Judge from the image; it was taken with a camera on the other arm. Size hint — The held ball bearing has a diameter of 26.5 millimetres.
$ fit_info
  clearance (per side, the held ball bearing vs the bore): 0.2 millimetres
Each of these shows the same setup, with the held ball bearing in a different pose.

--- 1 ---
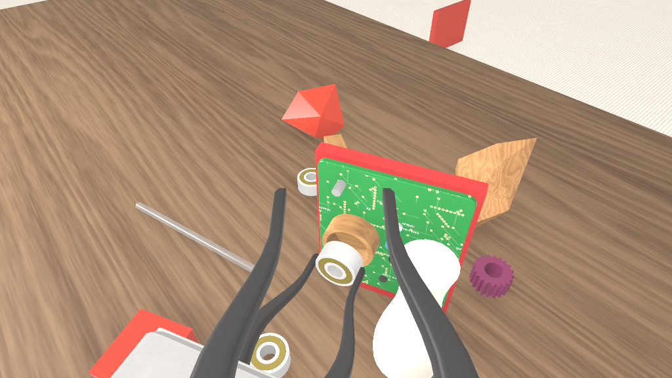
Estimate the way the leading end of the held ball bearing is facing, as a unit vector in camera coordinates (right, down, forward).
[0.43, -0.62, 0.66]

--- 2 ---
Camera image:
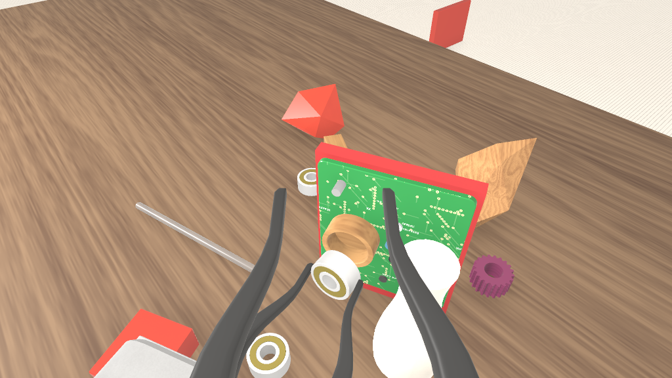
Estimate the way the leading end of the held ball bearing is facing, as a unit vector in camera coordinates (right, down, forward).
[0.56, -0.51, 0.65]
